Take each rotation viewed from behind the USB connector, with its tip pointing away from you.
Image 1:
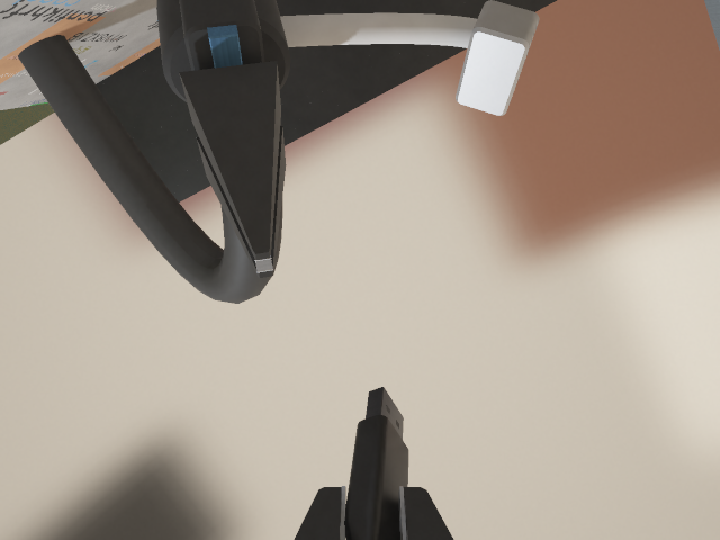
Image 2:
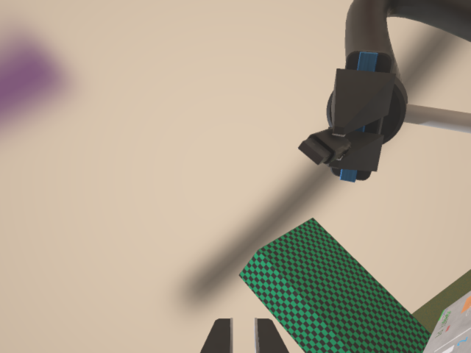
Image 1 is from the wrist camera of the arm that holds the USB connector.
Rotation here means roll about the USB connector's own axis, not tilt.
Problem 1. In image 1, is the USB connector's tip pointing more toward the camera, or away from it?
away
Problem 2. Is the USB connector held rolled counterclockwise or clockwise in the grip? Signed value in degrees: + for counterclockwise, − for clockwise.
29
